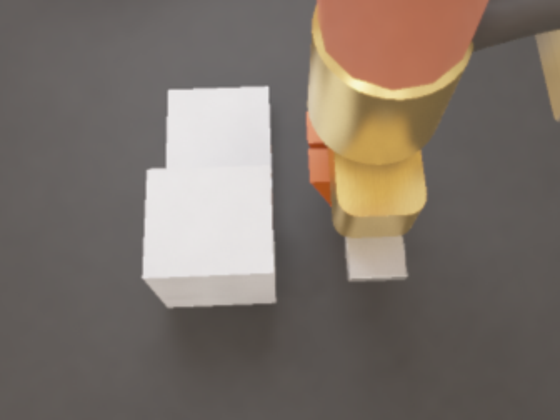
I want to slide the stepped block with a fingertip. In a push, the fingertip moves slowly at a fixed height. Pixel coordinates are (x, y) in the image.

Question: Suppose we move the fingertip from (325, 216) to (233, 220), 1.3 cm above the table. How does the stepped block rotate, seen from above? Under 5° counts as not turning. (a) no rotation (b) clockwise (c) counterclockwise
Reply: a
